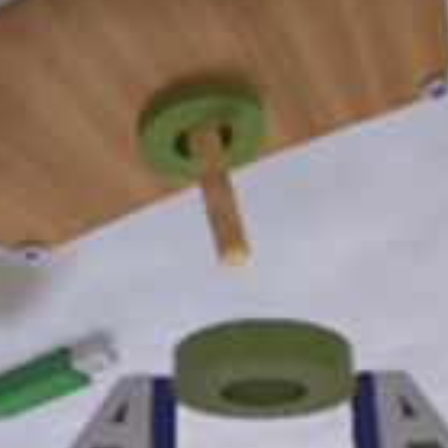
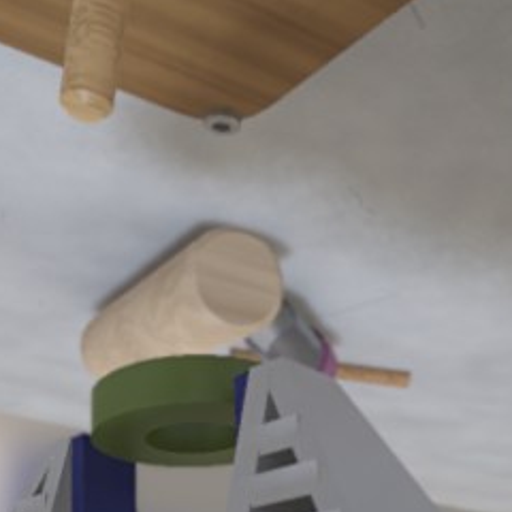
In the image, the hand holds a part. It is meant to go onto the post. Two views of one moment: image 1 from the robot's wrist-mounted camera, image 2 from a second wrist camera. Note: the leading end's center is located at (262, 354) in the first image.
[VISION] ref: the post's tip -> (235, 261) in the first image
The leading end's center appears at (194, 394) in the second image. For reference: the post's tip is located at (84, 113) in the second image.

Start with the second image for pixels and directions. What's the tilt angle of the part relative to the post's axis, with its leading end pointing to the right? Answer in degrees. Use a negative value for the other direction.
-7.7
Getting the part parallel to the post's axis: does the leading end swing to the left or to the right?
Right
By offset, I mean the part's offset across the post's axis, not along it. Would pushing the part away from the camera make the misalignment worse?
Yes
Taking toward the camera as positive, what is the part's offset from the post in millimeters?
-12 mm
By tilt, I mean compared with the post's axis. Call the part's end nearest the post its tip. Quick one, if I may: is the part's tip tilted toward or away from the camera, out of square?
Away
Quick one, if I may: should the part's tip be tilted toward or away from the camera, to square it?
Toward
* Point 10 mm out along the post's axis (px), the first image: (248, 310)
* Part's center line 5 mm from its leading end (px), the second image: (195, 433)
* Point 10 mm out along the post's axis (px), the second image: (71, 201)
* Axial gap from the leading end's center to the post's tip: 27 mm
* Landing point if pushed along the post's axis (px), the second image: (222, 185)
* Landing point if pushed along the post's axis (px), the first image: (221, 197)
